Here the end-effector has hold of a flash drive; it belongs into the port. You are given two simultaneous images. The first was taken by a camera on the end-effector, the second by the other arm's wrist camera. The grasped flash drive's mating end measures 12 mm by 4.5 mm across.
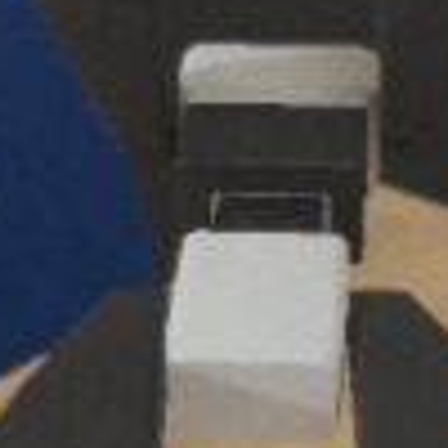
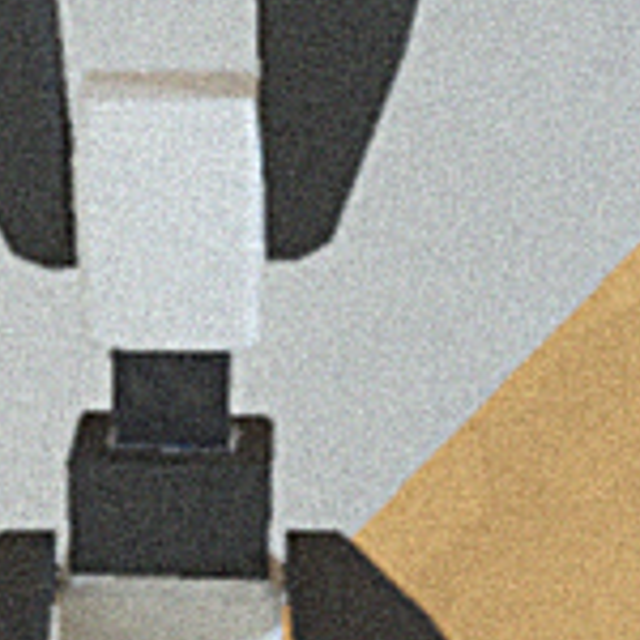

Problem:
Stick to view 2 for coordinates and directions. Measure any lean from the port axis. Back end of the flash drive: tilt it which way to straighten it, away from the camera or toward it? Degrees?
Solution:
Away from the camera, 5°
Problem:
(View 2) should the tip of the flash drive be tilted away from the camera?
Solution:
no
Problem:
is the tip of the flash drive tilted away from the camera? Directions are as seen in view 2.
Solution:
yes
